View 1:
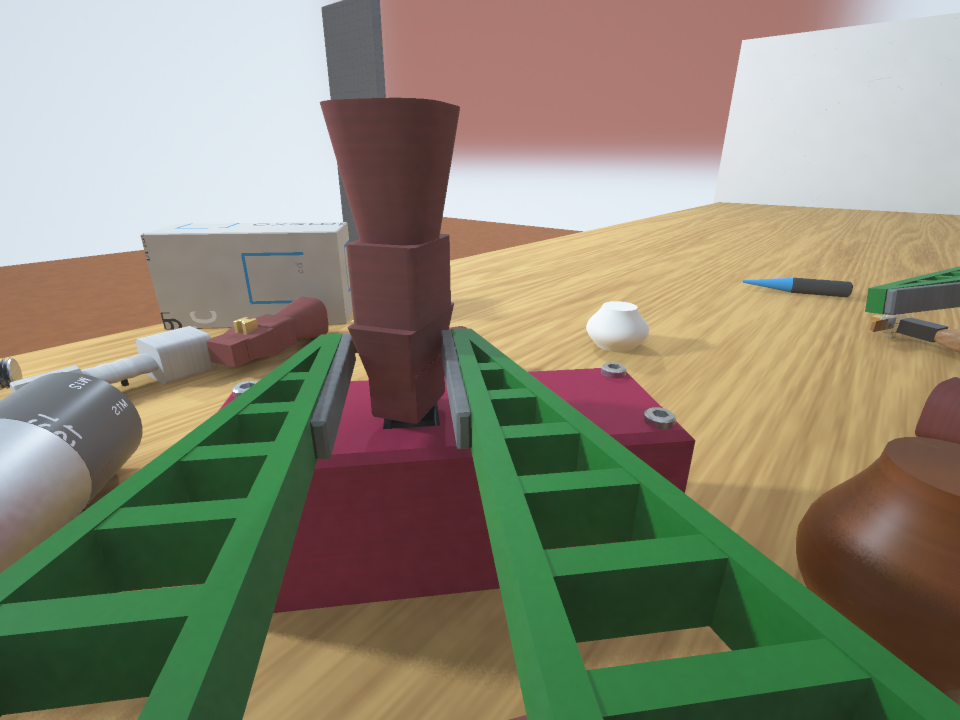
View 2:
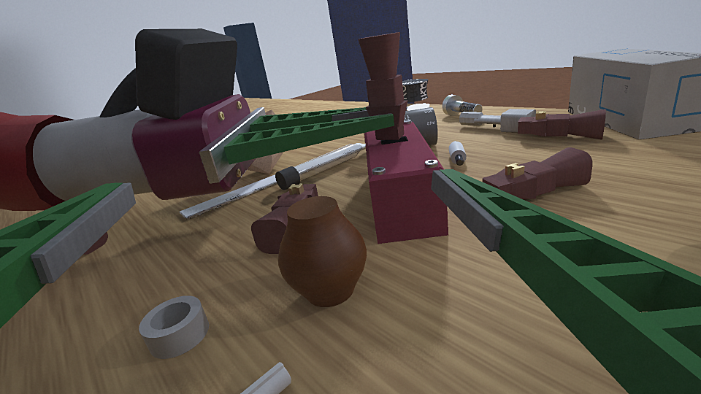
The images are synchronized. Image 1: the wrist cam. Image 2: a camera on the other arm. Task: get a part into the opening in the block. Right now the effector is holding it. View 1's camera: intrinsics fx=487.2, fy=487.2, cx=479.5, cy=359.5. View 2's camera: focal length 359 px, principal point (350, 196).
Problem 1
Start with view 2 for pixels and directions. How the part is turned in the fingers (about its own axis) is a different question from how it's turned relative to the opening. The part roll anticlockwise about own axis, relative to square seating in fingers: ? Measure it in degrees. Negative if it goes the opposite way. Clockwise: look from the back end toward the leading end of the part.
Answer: -26
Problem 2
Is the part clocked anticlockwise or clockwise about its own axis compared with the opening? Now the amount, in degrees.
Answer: 26° clockwise
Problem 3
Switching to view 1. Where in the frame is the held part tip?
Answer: (410, 405)
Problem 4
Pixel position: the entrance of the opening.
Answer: (411, 408)
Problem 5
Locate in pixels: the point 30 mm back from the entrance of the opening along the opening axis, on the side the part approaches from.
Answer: (403, 276)
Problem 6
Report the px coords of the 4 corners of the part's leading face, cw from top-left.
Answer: (374, 416), (404, 388), (443, 394), (417, 424)
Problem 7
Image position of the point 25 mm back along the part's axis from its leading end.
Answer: (403, 293)
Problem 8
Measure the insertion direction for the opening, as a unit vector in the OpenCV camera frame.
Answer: [0.00, 0.92, 0.38]
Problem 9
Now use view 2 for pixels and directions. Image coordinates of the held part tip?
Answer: (390, 137)
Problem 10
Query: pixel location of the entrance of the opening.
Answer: (394, 140)
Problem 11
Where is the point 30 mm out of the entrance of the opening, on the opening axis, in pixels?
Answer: (388, 91)
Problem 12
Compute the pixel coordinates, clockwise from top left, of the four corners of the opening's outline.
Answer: (381, 139), (405, 136), (407, 140), (382, 144)
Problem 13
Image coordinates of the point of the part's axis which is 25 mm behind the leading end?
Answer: (385, 96)
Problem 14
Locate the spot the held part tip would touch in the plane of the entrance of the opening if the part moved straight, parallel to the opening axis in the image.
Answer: (390, 140)
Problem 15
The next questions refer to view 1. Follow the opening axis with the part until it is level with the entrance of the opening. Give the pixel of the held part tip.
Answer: (410, 413)
